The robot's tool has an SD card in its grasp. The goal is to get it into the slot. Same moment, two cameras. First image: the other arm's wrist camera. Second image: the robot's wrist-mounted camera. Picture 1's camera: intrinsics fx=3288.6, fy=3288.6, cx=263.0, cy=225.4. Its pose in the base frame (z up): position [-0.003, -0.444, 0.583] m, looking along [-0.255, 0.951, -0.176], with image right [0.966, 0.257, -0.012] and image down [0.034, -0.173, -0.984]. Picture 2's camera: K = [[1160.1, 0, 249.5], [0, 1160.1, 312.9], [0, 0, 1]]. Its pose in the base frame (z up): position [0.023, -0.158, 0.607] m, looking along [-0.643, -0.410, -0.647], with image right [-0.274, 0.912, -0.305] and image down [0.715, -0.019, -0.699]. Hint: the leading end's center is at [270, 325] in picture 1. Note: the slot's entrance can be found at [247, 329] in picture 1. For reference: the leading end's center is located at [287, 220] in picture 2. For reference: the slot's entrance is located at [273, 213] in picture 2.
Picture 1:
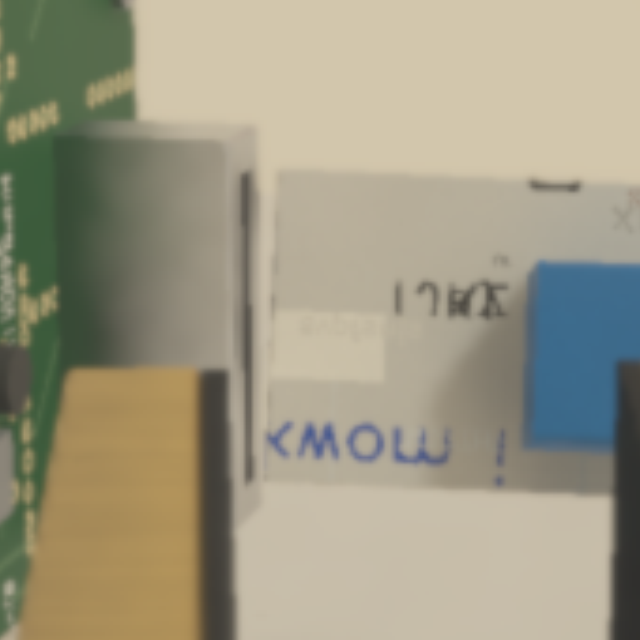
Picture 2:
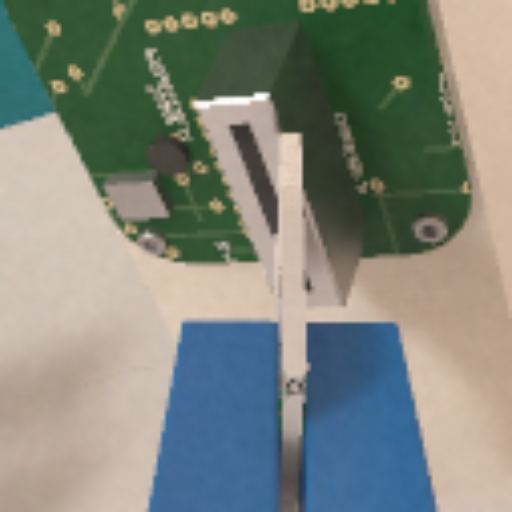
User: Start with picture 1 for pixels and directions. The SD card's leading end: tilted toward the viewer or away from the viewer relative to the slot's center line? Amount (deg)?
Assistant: 15 deg toward
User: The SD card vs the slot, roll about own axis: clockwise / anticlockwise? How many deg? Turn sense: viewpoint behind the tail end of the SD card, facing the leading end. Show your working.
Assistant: Across its leading end, its midline runs from [264, 481] to [277, 170]
Matched to the slot, that would run from [263, 476] to [277, 170]
So it's rolled about 19° clockwise
Answer: 19 deg clockwise
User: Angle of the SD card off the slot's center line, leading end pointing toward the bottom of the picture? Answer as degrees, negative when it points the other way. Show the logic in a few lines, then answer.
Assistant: Leading end at [270, 325]
10 mm back along its center line: [401, 330]
If it were straight, that would be at [398, 330]
The difference has a component of 0.0 px toward the top of the picture
At about 13.12 px/mm, that's 0.0 / 13.12 = 0.0 mm
Its tail end leans asin(0.0 / 10) = 0° that way
Answer: 0
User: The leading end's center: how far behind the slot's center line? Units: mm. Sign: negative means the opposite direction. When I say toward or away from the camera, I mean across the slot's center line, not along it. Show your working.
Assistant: Picture 1: leading end at [270, 325], slot at [247, 329]
Picture 2: leading end at [287, 220], slot at [273, 213]
Let g be the gap along the axis, d the offset away from picture 1's camera, and s the offset downward in picture 1
s ≈ -0.4 mm
In picture 1 it looks 1.8 mm out along the axis: 0.97 g + 0.26 d = 1.8
In picture 2 it looks 1.7 mm across the axis (right is positive): 0.93 d + 0.36 s = 1.7
Solving: g = 1.3 mm, d = 2.0 mm
Answer: 2.0
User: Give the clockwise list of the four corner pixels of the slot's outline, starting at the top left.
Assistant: [241, 174], [249, 169], [253, 480], [245, 488]
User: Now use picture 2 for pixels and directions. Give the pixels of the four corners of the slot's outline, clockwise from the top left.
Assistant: [228, 125], [249, 123], [313, 291], [294, 292]
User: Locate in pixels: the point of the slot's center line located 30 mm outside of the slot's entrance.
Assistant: [189, 425]
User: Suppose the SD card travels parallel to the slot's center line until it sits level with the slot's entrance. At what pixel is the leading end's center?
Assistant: [290, 212]
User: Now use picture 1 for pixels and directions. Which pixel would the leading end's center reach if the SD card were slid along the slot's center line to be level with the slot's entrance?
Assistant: [254, 324]
